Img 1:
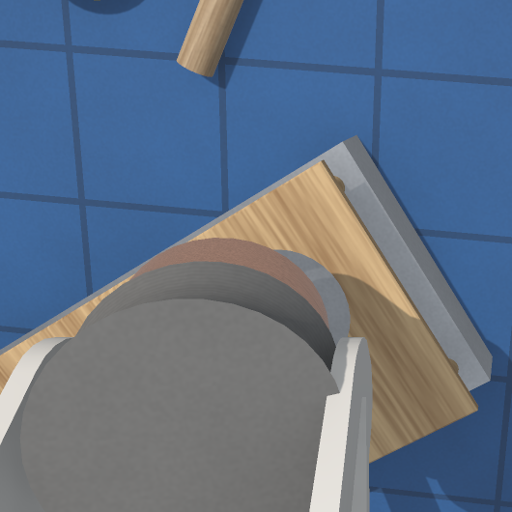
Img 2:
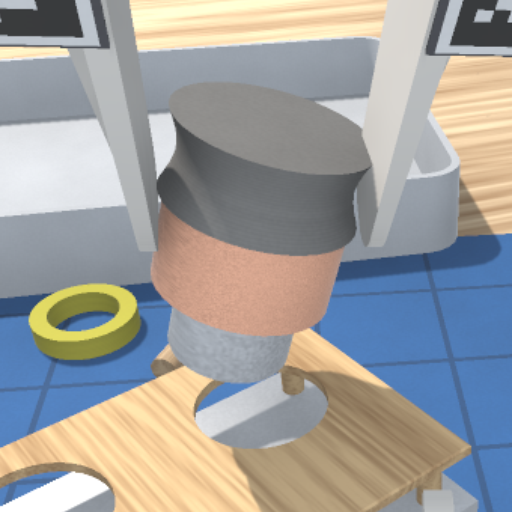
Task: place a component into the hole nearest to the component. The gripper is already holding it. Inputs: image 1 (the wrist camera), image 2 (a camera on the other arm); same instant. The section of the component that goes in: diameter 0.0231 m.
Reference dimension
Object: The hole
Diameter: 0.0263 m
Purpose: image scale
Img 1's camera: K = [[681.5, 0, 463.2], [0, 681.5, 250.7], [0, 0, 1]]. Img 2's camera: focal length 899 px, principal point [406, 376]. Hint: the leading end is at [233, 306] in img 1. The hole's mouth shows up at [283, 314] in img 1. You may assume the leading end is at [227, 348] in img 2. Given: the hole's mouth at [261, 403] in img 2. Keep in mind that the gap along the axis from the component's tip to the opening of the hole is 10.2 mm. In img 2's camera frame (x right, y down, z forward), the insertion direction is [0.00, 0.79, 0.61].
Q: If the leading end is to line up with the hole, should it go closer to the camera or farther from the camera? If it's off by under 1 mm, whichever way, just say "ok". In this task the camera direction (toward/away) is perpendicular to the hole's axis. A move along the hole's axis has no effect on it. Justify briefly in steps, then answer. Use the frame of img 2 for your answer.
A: Img 2: leading end at [227, 348], hole at [261, 403]
Img 1: leading end at [233, 306], hole at [283, 314]
Let g be the gap along the axis, d the offset away from img 2's camera, and s the offset to the right in img 2
s ≈ -4.9 mm
In img 2 it looks 11.4 mm out along the axis: 0.78 g + 0.63 d + 0.01 s = 11.4
In img 1 it looks 4.5 mm out along the axis: 0.48 g - 0.62 d - 0.63 s = 4.5
Solving: g = 10.2 mm, d = 5.6 mm
Answer: Closer
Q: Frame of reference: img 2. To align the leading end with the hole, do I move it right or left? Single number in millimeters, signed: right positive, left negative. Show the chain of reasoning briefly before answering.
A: Leading end at [227, 348], hole at [261, 403]
Gap along the axis ≈ 10.2 mm
Pushed straight in, it lands at [233, 389]
Its miss has a component of 25.3 px left
Scale that way ≈ 5.12 px/mm
Offset = 25.3 / 5.12 = 4.9 mm
Answer: 4.9
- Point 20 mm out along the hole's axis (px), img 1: [243, 358]
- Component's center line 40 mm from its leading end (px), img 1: [199, 418]
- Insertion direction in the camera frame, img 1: [0.08, -0.27, 0.96]
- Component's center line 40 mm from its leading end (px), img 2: [269, 157]
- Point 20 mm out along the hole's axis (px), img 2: [250, 319]
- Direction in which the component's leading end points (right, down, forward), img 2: [-0.29, 0.79, 0.54]
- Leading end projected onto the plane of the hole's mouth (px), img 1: [255, 287]
